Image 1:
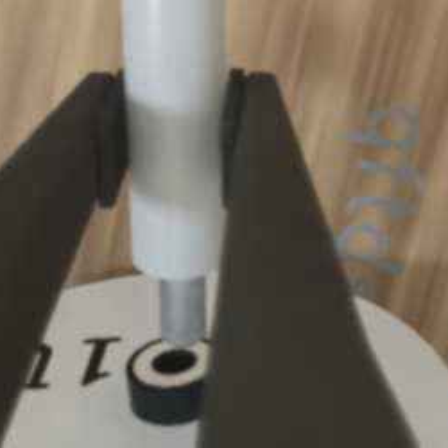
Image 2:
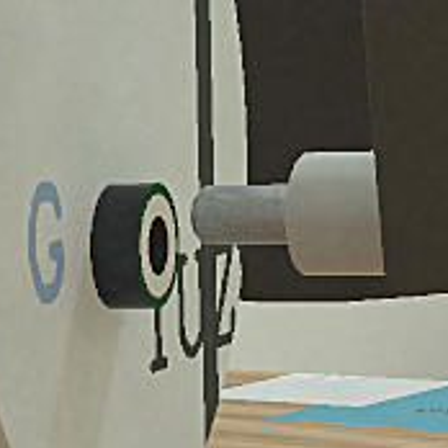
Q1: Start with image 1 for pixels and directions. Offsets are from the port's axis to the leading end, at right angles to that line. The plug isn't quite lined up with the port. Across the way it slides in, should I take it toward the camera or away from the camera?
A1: away
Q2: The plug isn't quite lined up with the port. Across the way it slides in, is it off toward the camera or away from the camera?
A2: toward
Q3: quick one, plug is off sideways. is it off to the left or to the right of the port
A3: to the right
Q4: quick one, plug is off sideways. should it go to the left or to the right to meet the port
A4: to the left
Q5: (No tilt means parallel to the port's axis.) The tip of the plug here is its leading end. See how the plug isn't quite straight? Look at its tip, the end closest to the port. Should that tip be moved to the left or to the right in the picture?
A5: Right
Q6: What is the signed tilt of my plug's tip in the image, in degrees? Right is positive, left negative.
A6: -4°
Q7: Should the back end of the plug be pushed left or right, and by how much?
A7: Left, 4°
